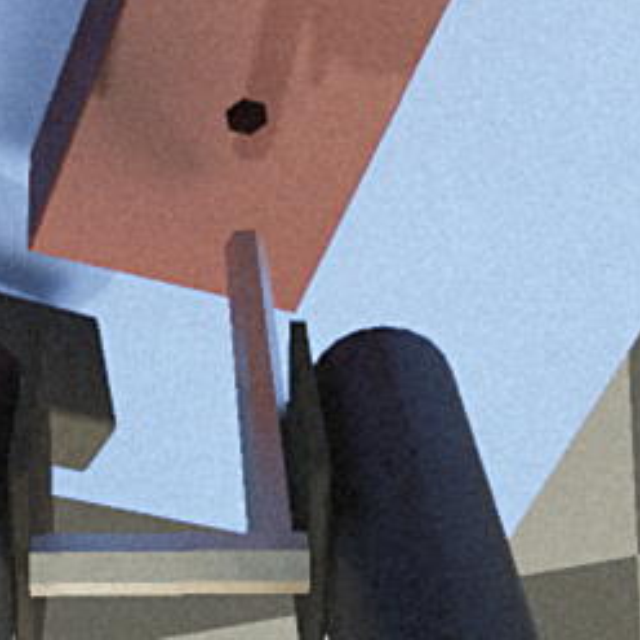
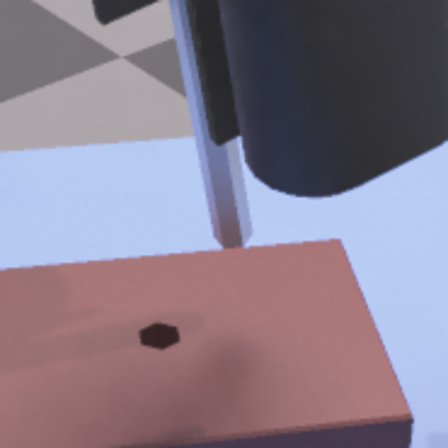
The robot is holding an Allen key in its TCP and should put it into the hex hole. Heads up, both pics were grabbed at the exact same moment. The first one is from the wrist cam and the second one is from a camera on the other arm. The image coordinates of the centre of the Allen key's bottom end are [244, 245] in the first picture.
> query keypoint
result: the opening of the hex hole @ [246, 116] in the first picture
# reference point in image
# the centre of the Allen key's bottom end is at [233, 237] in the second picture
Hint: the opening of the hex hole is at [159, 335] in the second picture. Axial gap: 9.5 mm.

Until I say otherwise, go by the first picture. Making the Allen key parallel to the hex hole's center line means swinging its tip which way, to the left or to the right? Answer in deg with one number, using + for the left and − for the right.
1
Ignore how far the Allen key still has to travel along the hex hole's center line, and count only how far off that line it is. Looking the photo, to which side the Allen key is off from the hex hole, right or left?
Left
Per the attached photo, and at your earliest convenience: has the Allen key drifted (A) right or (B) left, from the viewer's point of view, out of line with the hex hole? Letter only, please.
B
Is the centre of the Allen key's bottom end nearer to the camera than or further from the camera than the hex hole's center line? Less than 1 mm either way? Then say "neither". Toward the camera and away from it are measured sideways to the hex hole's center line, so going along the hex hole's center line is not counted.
further
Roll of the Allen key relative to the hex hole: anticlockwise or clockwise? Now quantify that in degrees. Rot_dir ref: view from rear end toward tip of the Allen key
anticlockwise, 19 degrees
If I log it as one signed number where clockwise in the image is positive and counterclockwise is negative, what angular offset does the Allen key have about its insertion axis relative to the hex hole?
-19°
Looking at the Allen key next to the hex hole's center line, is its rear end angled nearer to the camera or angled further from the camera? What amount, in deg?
nearer, 12 degrees
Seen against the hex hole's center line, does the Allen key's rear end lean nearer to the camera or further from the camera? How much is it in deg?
nearer, 12 degrees
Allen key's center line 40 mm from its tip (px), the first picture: [273, 518]
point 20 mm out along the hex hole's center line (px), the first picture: [270, 254]
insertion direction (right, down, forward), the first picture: [-0.06, -0.52, 0.85]
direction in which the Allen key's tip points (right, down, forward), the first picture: [-0.01, -0.33, 0.94]
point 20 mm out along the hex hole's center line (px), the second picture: [158, 156]
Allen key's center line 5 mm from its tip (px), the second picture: [226, 197]
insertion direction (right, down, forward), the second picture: [-0.04, 0.81, 0.59]
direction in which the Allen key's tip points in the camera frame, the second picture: [0.11, 0.71, 0.70]
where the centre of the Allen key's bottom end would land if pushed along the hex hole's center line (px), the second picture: [231, 318]
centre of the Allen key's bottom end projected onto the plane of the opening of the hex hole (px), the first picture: [234, 181]
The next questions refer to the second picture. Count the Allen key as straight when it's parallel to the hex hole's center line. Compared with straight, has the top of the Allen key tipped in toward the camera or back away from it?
It has tipped 9 degrees in toward the camera.
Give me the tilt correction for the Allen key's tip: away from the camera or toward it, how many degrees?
Toward the camera, 9°
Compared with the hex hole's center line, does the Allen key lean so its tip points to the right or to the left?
right
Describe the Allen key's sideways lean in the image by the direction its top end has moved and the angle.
Left, 9°
